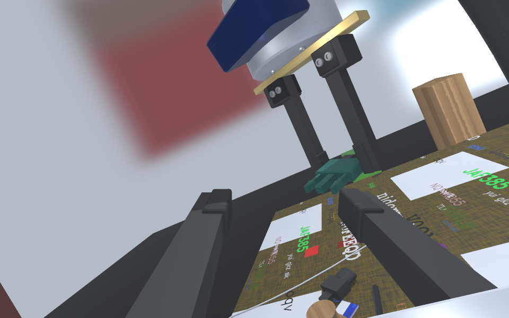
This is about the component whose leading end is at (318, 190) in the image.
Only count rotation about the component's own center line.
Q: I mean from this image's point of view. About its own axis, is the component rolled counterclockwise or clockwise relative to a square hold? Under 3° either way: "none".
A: clockwise
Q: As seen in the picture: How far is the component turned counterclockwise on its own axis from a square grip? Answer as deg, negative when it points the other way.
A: -9
